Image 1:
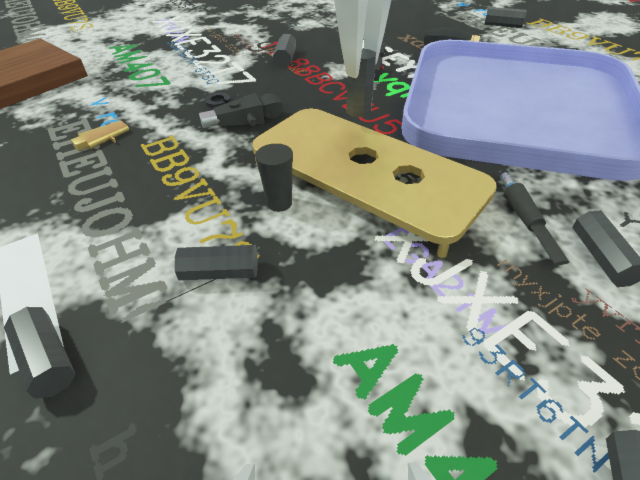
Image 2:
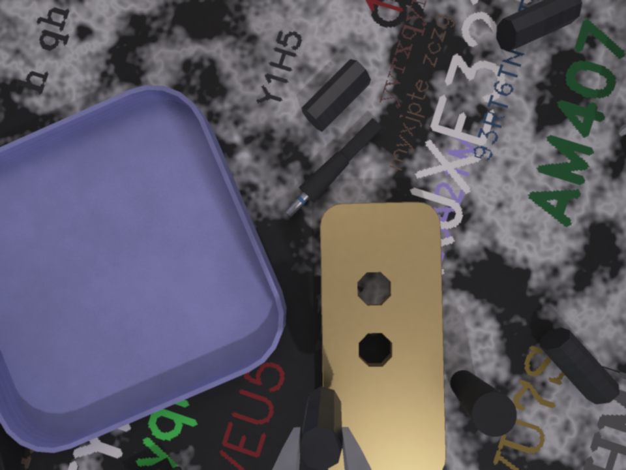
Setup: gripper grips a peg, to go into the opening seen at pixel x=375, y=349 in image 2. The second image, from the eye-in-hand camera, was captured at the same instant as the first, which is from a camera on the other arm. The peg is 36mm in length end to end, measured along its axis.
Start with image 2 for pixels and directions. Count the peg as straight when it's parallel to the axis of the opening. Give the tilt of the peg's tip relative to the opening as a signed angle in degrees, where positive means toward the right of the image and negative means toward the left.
+2°
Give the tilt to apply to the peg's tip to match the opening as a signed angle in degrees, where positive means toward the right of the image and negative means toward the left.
-2°
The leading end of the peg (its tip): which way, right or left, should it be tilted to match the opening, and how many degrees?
Left, 2°
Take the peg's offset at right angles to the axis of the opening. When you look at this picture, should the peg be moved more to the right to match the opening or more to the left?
right
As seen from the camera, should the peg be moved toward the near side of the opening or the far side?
near
